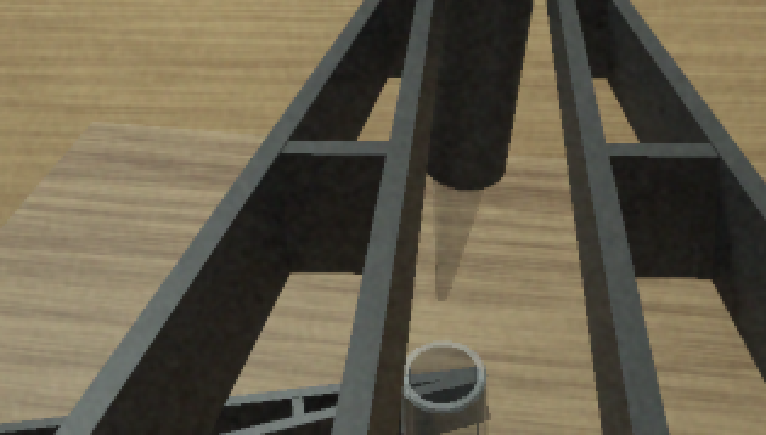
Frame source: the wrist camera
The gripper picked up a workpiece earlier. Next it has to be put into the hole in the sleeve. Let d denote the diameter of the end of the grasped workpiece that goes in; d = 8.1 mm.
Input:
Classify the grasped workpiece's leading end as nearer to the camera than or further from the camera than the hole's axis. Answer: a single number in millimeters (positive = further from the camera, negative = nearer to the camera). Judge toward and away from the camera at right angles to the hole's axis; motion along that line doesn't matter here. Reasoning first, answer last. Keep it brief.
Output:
Tip at (441, 297), hole at (442, 373)
Gap along the axis ≈ 12.1 mm
Pushed straight in, it lands at (443, 362)
Its miss has a component of 11.1 px further from the camera
Scale that way ≈ 5.49 px/mm
Offset = 11.1 / 5.49 = 2.0 mm
Answer: 2.0
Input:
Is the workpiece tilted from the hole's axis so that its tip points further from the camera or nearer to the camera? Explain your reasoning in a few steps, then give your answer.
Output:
If it were straight, the workpiece would be seen about 47° from end-on
It's seen about 51° from end-on
Its rear end leans 51 - 47 = 4° further from the camera, so its tip points nearer to the camera
Answer: nearer
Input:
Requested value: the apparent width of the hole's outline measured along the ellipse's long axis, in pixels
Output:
70
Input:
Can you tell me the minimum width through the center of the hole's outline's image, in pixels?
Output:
58
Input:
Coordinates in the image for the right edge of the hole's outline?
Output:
(478, 372)
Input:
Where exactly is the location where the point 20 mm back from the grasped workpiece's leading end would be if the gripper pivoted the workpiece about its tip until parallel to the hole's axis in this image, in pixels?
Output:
(437, 182)
